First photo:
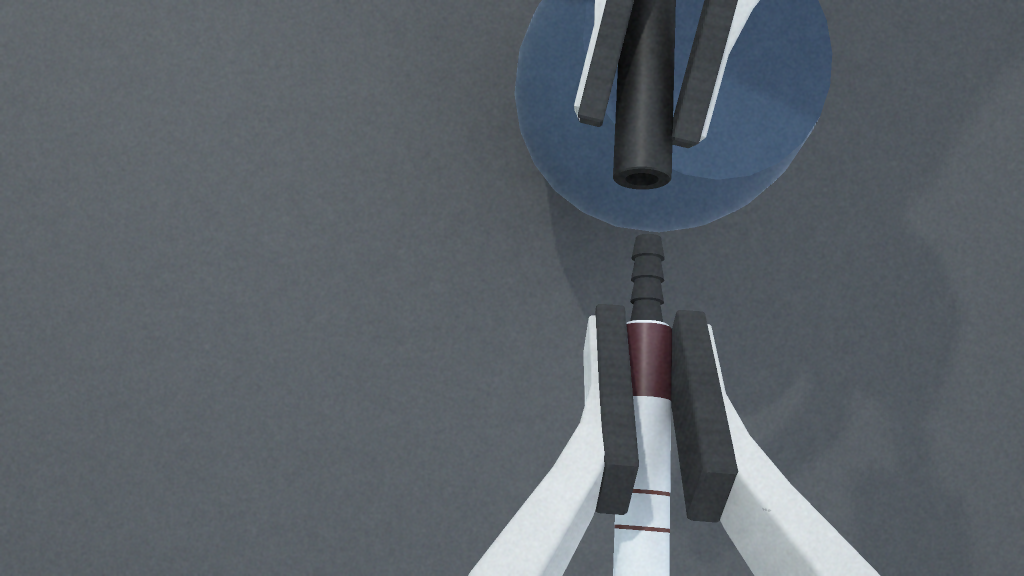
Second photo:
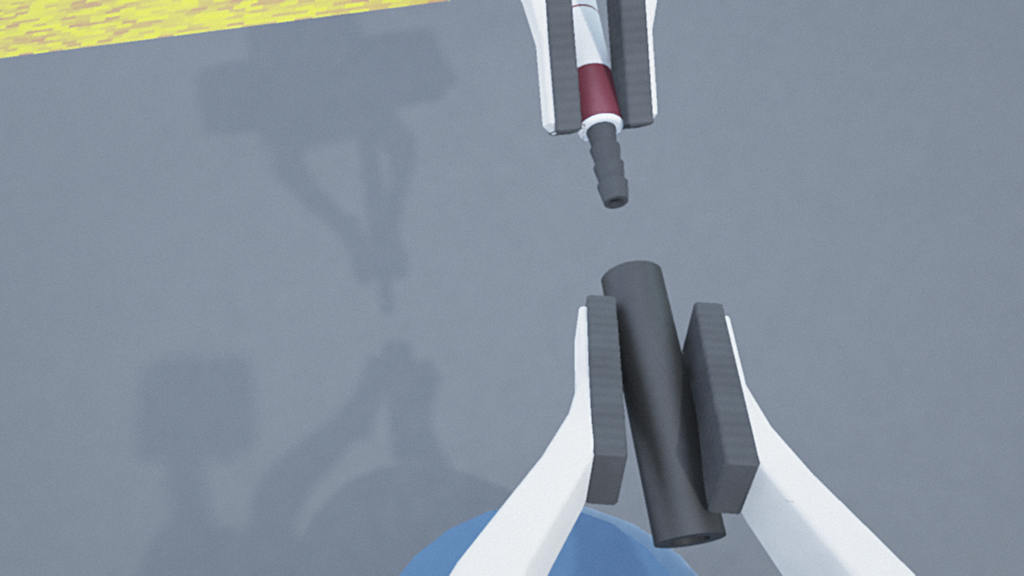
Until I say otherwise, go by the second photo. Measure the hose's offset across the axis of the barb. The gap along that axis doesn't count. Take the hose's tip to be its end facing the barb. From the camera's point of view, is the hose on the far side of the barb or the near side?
The far side
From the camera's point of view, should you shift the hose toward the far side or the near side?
The near side
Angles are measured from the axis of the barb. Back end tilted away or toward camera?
toward
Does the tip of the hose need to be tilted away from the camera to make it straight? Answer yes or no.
no
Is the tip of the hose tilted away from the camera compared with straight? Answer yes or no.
yes
